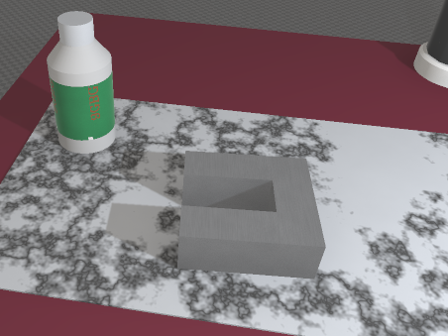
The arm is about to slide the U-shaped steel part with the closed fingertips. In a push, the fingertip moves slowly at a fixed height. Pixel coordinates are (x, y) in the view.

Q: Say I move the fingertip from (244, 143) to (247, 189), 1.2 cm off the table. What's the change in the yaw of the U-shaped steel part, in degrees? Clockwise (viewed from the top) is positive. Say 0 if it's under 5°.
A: 0
